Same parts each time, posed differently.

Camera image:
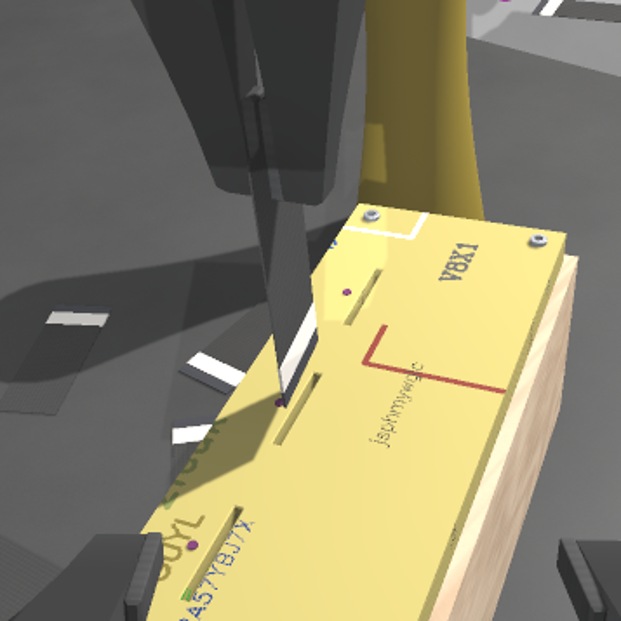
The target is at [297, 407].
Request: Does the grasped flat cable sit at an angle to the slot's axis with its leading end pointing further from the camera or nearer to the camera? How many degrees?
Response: 0.0 deg
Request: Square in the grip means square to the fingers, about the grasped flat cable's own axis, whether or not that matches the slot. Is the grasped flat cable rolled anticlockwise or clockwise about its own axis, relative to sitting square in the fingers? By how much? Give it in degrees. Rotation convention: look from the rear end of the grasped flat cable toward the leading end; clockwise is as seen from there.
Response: 5.6 deg anticlockwise
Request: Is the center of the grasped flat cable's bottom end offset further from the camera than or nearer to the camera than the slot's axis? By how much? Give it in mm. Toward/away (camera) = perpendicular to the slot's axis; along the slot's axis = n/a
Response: 0.1 mm further
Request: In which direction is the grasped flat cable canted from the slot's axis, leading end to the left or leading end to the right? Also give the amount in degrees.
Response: 0.0 deg
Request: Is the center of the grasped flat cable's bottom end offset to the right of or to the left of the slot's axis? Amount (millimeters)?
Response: 1.8 mm right
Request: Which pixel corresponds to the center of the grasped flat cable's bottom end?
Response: [301, 373]

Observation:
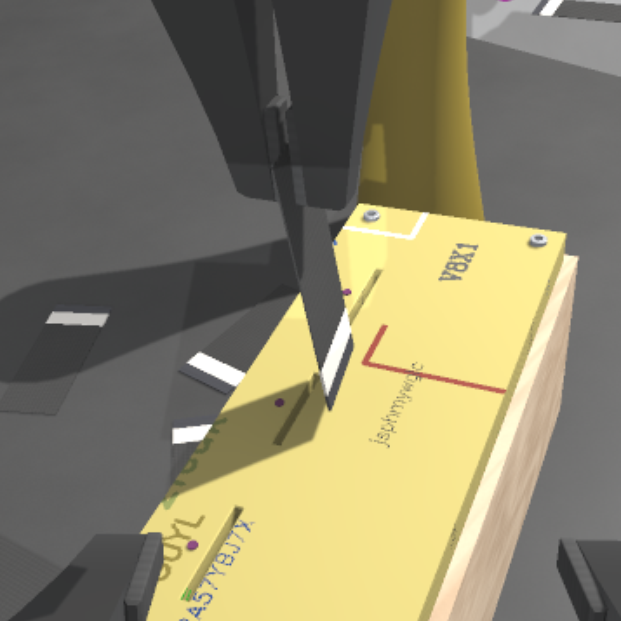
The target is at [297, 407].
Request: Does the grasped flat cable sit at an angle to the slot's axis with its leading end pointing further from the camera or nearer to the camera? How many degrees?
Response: 3.8 deg nearer
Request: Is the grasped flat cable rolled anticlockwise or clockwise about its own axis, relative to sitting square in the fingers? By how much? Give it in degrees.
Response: 8.2 deg anticlockwise
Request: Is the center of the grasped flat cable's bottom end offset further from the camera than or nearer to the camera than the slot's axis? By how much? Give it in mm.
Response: 2.1 mm further
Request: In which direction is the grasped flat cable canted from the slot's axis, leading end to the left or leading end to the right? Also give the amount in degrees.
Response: 5.5 deg right
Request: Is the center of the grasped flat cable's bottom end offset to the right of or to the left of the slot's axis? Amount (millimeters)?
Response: 9.6 mm right
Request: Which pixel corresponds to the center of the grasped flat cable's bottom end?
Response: [341, 377]

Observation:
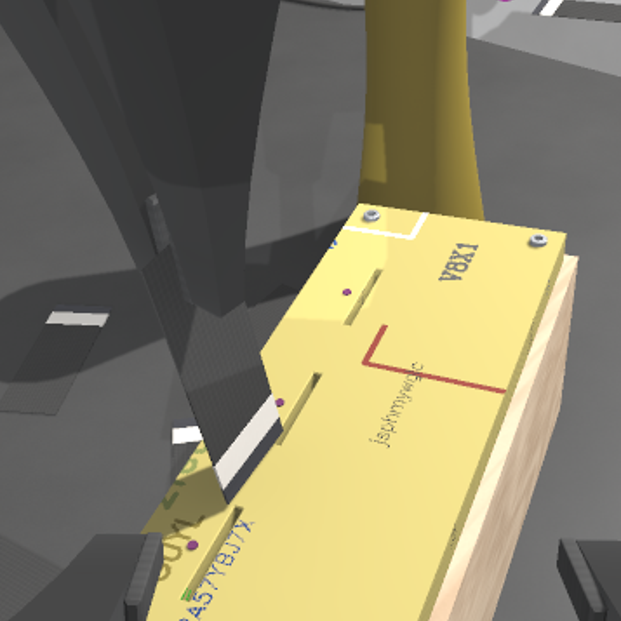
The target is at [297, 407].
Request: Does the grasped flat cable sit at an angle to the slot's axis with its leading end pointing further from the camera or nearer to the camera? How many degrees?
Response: 3.0 deg nearer
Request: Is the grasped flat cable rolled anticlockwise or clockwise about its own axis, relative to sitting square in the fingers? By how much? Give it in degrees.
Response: 14.4 deg anticlockwise
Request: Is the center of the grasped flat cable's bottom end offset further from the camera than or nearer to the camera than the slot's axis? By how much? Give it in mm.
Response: 15.5 mm nearer
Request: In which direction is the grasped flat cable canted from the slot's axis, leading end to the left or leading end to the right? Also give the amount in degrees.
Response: 5.5 deg right
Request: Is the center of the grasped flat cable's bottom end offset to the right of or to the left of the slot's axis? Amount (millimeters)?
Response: 9.9 mm left
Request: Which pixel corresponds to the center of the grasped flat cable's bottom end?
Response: [255, 466]

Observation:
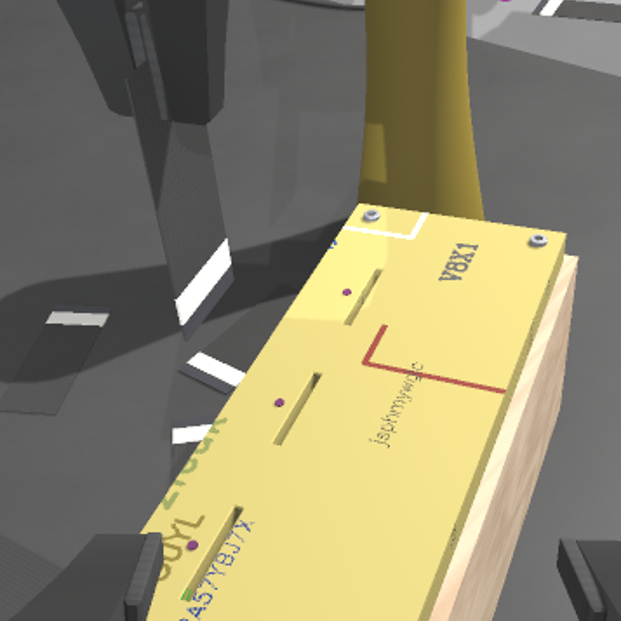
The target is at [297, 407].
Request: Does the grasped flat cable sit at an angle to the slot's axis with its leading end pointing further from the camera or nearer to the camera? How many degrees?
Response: 0.5 deg nearer
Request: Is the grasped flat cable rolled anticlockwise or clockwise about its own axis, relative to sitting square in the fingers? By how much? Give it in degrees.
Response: 0.0 deg
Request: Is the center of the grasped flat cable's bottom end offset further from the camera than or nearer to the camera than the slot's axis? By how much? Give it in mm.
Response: 9.9 mm further
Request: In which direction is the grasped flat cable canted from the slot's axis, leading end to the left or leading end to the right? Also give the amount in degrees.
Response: 0.2 deg left
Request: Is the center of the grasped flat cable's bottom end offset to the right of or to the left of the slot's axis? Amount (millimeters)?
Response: 13.8 mm left
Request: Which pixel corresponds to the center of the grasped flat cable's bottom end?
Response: [210, 309]

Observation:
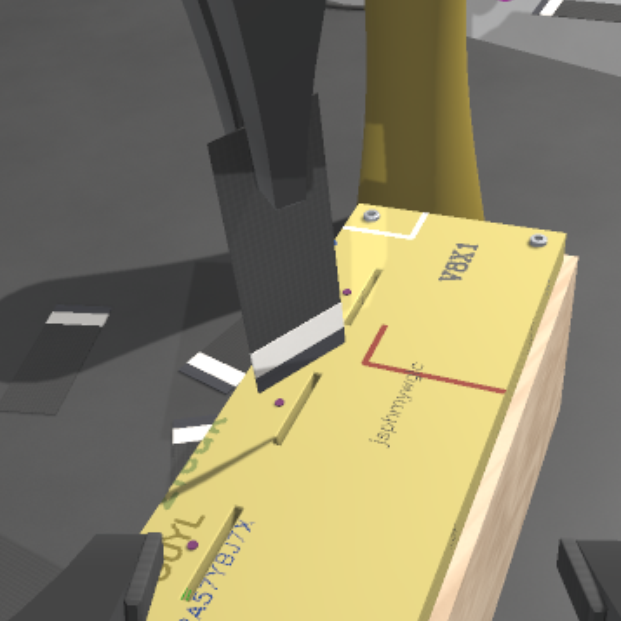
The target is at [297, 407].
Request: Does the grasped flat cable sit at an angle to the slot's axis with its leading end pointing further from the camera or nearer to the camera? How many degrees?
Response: 2.0 deg further
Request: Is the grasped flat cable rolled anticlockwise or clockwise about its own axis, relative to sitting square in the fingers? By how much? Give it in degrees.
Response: 13.2 deg anticlockwise
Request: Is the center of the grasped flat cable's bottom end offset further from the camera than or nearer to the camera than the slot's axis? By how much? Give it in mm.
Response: 5.2 mm nearer
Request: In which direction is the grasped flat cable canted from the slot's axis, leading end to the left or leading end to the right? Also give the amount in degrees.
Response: 1.1 deg right
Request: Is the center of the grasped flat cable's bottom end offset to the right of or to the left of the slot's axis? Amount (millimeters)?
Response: 2.1 mm right
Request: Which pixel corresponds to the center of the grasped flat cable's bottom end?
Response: [302, 366]

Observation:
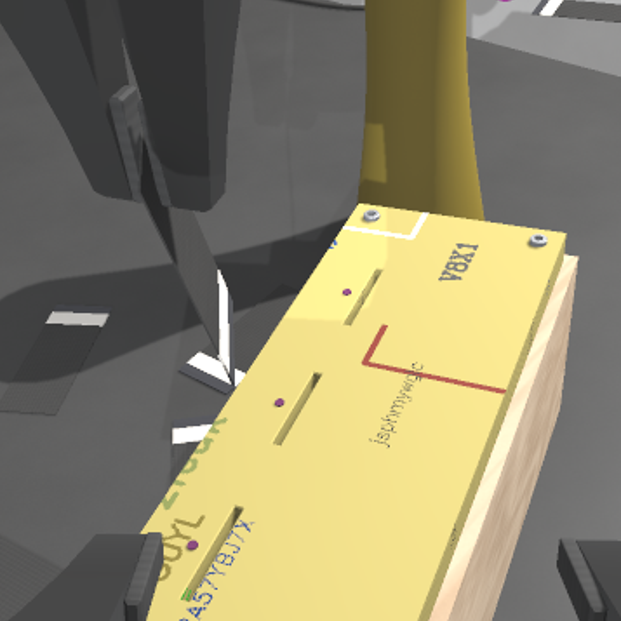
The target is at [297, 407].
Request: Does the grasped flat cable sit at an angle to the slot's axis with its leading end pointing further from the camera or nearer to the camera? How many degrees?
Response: 13.1 deg further
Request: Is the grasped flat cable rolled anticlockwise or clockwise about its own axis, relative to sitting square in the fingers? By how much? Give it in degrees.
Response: 24.6 deg anticlockwise
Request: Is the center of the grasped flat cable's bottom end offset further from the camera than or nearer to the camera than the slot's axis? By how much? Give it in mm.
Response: 4.5 mm further
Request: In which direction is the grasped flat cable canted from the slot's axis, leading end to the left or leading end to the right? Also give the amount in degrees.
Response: 8.2 deg right
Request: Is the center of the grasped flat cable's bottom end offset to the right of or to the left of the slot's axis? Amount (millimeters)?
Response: 10.6 mm left
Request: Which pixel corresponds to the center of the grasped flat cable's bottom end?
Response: [232, 342]
